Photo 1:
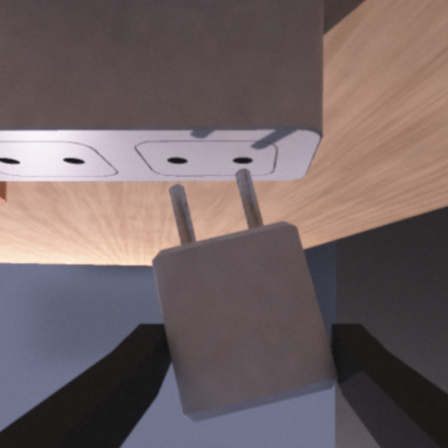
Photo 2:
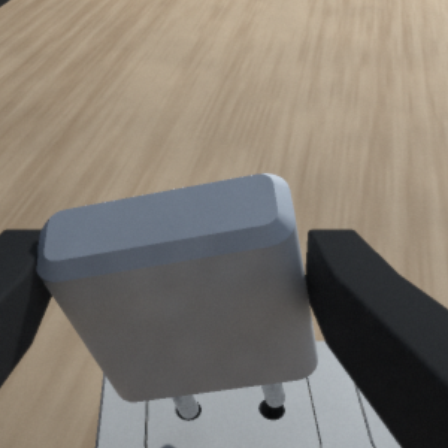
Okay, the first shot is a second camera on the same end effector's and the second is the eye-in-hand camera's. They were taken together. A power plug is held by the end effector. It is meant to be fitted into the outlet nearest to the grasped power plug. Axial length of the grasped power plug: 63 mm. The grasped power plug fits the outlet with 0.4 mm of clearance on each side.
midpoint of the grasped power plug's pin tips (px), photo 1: [209, 179]
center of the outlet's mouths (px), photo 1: [210, 160]
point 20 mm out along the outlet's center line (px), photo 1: [210, 230]
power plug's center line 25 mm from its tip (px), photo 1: [229, 262]
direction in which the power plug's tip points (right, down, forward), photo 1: [-0.23, -0.96, 0.18]
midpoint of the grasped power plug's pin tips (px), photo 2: [232, 404]
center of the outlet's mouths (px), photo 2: [230, 409]
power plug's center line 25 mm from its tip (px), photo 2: [209, 346]
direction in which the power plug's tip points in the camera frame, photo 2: [0.23, 0.65, 0.72]
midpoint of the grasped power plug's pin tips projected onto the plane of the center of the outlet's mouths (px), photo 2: [230, 423]
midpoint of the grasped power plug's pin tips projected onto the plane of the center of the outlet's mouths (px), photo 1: [209, 156]
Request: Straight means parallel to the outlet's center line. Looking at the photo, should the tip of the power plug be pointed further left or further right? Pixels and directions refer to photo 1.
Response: It should be pointed further right.
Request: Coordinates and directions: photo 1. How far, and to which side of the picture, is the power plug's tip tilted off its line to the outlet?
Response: 12° to the left
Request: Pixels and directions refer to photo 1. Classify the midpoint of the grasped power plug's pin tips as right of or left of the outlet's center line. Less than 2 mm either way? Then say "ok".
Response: ok
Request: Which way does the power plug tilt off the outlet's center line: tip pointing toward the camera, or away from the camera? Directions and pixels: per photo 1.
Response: away
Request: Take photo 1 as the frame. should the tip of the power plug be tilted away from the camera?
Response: no
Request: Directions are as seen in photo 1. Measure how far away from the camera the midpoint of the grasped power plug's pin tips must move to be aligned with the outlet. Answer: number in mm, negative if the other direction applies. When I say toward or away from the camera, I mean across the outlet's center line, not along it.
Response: 3.7
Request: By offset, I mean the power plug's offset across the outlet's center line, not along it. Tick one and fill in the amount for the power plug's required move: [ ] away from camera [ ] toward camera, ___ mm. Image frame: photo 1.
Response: Away from camera, 3.7 mm
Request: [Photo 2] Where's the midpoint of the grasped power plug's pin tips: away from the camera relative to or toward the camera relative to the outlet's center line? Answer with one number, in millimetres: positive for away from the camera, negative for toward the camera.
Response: -3.7
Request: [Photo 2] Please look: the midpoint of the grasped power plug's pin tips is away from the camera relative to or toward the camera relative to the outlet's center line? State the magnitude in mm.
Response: 3.7 mm toward
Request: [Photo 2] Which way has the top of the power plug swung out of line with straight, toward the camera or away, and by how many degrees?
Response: Toward the camera, 14°
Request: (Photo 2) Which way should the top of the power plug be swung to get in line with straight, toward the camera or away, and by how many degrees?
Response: Away from the camera, 14°
